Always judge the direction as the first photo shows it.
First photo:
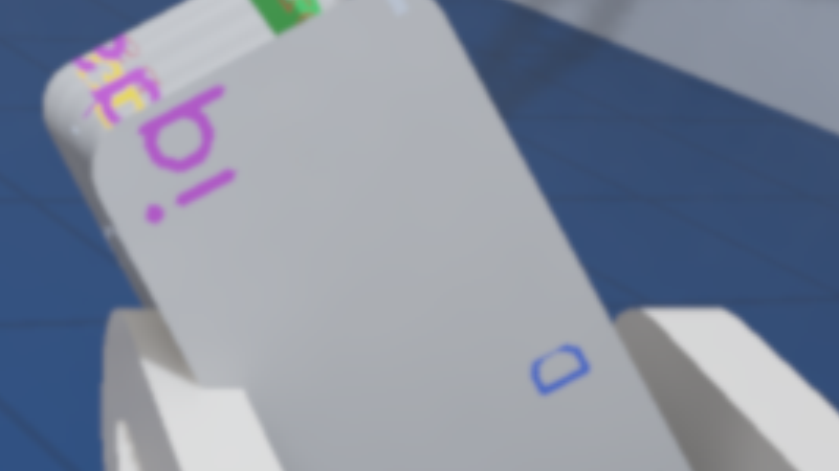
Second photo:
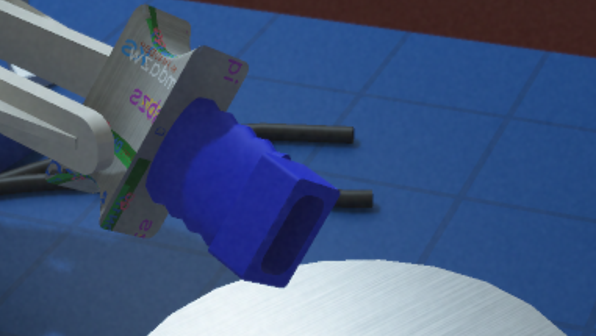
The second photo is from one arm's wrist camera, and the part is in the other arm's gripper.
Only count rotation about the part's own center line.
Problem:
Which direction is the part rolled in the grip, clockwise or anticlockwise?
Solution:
anticlockwise
